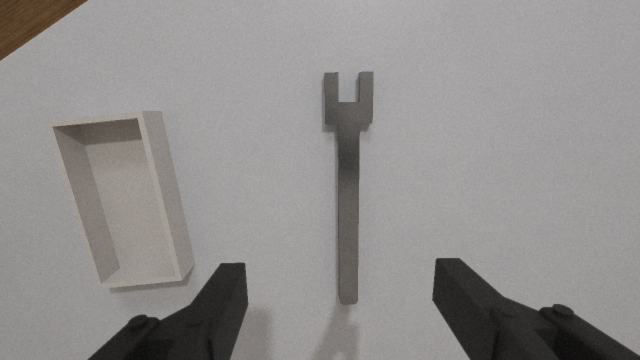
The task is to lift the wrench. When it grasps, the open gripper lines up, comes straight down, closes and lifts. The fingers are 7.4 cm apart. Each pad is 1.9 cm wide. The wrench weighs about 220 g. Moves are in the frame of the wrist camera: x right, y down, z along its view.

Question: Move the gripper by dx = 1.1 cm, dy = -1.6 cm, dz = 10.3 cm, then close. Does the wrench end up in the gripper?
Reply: No.

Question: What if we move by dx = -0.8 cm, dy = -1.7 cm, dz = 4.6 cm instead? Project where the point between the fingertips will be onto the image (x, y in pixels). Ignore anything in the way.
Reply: (320, 223)

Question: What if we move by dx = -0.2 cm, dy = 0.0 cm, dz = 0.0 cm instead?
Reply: (334, 282)

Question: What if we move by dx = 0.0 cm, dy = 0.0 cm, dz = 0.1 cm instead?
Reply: (340, 281)

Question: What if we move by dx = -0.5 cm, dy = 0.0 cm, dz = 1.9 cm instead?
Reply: (327, 268)

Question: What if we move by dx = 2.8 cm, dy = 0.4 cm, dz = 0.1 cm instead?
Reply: (412, 292)

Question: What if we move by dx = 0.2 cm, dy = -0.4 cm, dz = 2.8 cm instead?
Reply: (340, 253)

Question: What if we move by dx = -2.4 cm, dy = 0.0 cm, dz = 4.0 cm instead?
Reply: (289, 255)

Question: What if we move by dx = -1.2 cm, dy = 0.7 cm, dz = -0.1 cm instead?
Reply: (310, 301)
